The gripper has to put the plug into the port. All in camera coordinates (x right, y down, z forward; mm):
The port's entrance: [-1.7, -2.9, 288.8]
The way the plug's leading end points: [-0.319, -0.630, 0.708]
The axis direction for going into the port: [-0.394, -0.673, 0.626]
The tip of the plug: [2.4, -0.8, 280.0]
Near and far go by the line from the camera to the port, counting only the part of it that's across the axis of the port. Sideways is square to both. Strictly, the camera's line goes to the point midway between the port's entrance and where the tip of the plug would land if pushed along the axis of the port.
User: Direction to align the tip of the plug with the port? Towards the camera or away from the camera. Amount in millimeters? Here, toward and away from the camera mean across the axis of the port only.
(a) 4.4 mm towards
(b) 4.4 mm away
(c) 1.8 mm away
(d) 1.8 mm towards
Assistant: b
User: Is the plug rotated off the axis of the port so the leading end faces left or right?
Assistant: Right
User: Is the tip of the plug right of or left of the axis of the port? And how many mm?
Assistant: Right, 2.5 mm
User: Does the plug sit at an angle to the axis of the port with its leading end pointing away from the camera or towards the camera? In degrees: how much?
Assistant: Away, 6°
